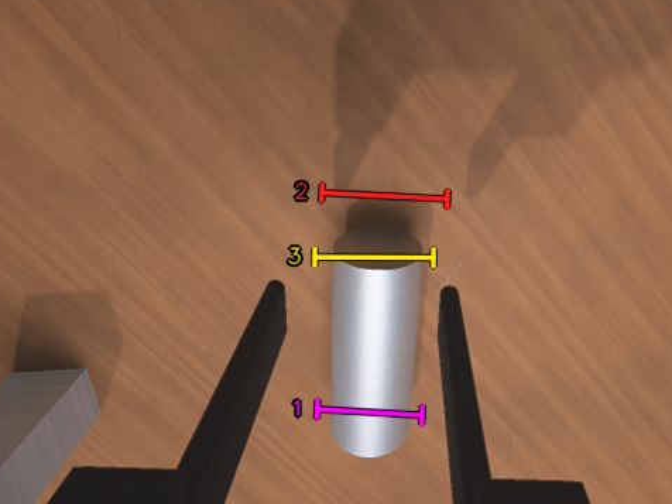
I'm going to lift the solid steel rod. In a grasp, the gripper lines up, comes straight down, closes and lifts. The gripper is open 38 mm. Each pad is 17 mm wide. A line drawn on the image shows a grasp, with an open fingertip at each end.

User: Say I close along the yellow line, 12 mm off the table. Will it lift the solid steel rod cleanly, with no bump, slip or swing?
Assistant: Yes
